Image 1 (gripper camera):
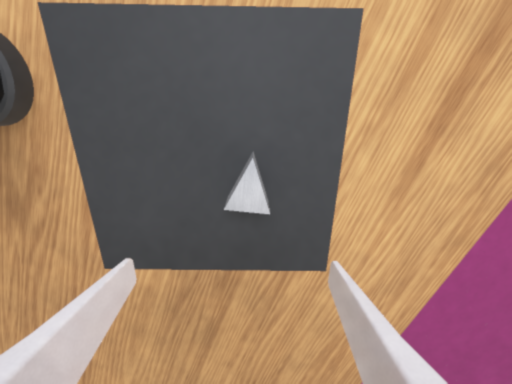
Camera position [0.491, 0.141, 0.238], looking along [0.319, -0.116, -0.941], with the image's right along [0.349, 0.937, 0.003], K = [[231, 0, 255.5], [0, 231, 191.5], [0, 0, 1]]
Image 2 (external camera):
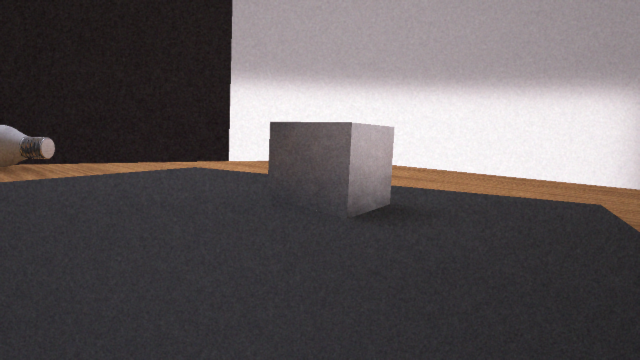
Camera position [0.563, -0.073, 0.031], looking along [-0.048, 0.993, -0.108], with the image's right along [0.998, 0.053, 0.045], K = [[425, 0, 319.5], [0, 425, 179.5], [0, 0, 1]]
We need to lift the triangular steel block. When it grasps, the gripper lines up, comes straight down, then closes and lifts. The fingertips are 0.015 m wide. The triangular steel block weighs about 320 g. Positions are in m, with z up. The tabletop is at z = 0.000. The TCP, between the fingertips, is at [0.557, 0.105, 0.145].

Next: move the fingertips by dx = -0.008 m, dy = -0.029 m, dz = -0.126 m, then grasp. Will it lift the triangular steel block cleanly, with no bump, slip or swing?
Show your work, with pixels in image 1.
Open fingertips: [166, 189] and [261, 190]
Their height above the table: 0.019 m
Way in: a finger hits the triangular steel block at [261, 202].
Answer: No
